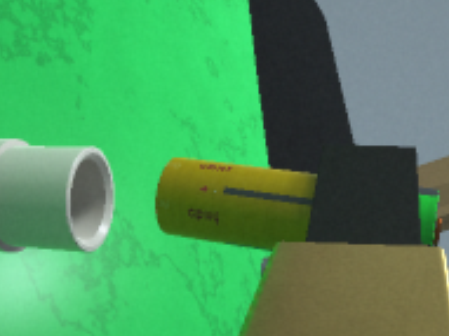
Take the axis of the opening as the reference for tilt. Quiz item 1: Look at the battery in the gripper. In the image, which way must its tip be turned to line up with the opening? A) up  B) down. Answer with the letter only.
B
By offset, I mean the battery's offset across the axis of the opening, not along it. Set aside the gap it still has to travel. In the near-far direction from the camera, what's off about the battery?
It's too far from the camera.
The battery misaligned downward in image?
No
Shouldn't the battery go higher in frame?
No
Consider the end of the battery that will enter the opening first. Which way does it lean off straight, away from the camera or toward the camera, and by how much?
Away from the camera, 5°
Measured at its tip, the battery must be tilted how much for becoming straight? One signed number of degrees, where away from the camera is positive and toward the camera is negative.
-5°
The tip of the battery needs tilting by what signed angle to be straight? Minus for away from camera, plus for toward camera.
+5°
